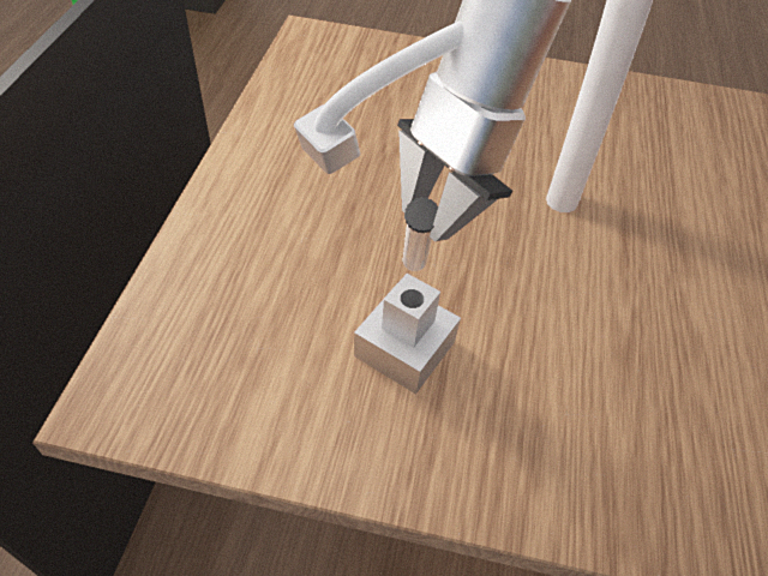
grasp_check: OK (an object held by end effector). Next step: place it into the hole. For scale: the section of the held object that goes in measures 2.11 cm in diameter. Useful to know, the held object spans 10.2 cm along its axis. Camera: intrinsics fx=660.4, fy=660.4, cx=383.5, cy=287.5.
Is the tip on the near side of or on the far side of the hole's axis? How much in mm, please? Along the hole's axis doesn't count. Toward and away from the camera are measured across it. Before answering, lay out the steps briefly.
Tip at [414, 260], hole at [412, 298]
Gap along the axis ≈ 59.3 mm
Pushed straight in, it lands at [409, 301]
Its miss has a component of 3.2 px to the near side
Scale that way ≈ 0.83 px/mm
Offset = 3.2 / 0.83 = 3.9 mm
Final answer: near side, 3.9 mm
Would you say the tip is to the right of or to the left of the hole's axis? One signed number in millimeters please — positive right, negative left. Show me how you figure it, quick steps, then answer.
Tip at [414, 260], hole at [412, 298]
Gap along the axis ≈ 59.3 mm
Pushed straight in, it lands at [409, 301]
Its miss has a component of 2.6 px left
Scale that way ≈ 1.06 px/mm
Offset = 2.6 / 1.06 = 2.5 mm
Final answer: -2.5
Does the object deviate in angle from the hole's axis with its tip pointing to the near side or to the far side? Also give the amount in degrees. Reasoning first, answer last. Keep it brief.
If it were straight, the object would be seen about 41° from end-on
It's seen about 20° from end-on
Its tail end leans 41 - 20 = 21° to the near side, so its tip points to the far side
Final answer: far side, 21°
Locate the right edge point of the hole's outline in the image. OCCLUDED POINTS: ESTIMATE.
[424, 300]
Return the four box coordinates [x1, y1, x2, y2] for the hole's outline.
[399, 289, 424, 308]
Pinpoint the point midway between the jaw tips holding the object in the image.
[424, 225]
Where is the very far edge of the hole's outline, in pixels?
[413, 289]
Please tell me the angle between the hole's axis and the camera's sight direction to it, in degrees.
38°
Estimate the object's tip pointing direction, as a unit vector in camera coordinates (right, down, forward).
[-0.01, 0.29, 0.96]
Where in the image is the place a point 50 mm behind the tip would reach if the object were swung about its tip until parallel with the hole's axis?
[420, 219]
